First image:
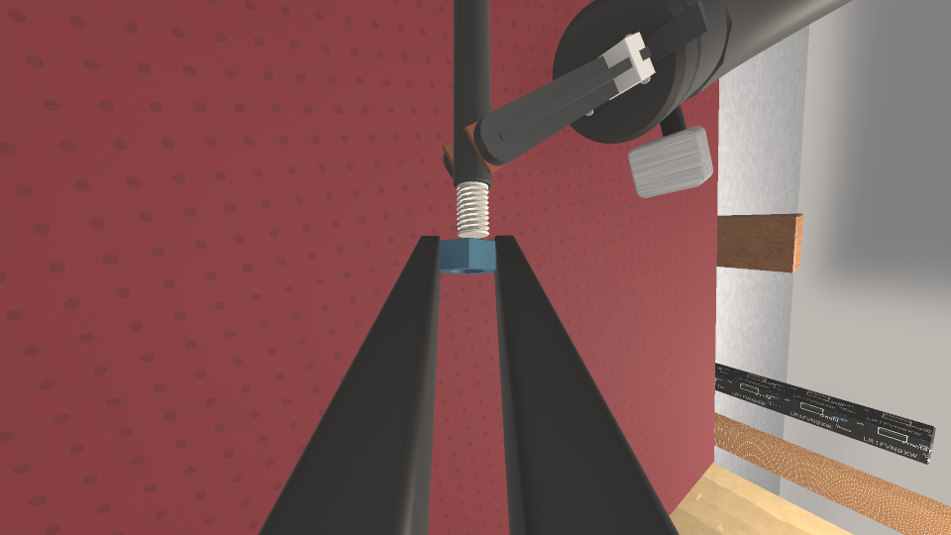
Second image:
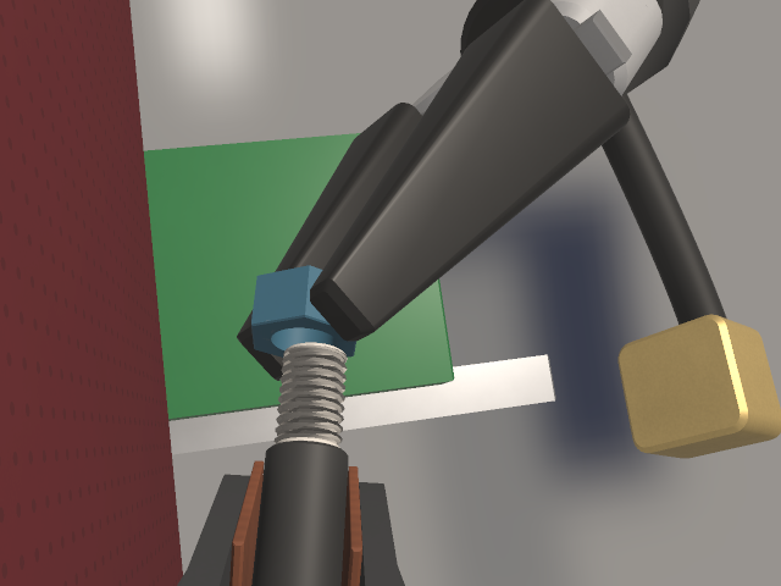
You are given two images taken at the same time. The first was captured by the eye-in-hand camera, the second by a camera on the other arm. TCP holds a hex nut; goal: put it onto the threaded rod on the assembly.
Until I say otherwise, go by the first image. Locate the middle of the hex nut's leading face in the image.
[467, 243]
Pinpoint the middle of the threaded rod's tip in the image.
[473, 235]
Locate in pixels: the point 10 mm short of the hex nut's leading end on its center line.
[467, 270]
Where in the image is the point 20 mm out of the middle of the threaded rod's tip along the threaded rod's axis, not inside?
[473, 290]
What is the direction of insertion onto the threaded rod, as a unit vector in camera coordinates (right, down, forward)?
[-0.01, -0.99, 0.12]
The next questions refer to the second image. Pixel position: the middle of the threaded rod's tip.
[315, 354]
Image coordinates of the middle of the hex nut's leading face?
[304, 341]
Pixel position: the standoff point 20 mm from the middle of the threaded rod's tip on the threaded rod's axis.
[323, 259]
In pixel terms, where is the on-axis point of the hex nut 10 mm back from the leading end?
[308, 294]
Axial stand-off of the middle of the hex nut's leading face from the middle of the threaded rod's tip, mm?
2.8 mm
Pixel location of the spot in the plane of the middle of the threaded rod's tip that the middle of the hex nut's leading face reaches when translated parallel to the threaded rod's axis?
[303, 355]
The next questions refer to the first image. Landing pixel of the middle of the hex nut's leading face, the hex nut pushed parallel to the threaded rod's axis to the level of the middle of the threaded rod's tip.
[467, 236]
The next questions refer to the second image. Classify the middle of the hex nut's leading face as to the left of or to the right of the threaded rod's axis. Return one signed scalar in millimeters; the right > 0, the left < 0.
-2.2
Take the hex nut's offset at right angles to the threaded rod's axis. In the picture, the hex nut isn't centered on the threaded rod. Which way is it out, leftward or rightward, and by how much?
Leftward, 2.2 mm
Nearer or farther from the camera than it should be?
farther
